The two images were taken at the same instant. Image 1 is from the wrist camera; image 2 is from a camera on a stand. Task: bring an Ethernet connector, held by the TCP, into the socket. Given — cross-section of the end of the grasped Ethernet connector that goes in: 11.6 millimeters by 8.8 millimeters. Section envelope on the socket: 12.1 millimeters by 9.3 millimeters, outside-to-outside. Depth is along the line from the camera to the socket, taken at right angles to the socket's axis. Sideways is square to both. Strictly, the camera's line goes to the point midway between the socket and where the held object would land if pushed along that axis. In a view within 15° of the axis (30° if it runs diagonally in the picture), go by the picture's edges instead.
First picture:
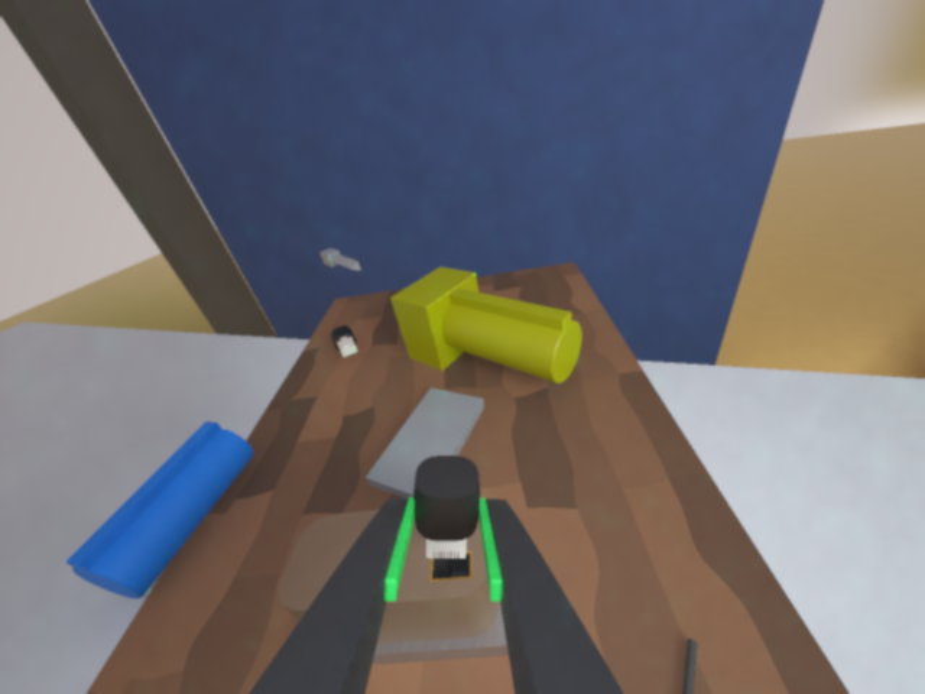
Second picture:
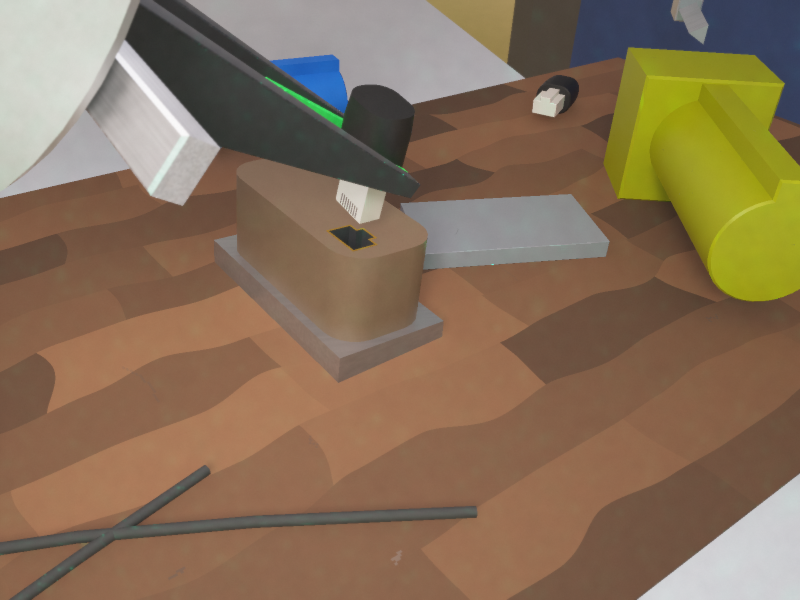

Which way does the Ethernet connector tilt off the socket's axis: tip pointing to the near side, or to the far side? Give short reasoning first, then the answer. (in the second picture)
If it were straight, the Ethernet connector would be seen about 64° from end-on
It's seen about 55° from end-on
Its back end leans 64 - 55 = 9° to the near side, so its tip points to the far side
So: Far side
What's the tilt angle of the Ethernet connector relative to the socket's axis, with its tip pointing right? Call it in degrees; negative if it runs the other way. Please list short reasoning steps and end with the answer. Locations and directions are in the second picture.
Tip at [357, 209]
30 mm back along its center line: [380, 112]
If it were straight, that would be at [366, 102]
The difference has a component of 15.0 px right
At about 4.01 px/mm, that's 15.0 / 4.01 = 3.7 mm
Its back end leans asin(3.7 / 30) = 7° that way, so its tip points left
So: -7
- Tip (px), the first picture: [446, 547]
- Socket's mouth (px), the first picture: [451, 565]
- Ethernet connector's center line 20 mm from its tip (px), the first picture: [446, 506]
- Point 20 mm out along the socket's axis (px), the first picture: [438, 529]
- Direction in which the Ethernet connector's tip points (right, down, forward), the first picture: [-0.03, 0.86, 0.51]
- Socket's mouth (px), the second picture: [351, 237]
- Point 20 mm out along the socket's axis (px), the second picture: [357, 170]
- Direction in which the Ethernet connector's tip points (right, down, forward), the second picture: [-0.23, 0.73, 0.64]
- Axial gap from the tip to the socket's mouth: 8.4 mm
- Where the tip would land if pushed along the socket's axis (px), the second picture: [354, 236]
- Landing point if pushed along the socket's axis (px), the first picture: [451, 562]
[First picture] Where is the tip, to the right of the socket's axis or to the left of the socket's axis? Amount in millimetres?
Right, 0.4 mm
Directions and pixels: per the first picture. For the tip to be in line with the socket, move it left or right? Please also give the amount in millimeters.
Left, 0.4 mm
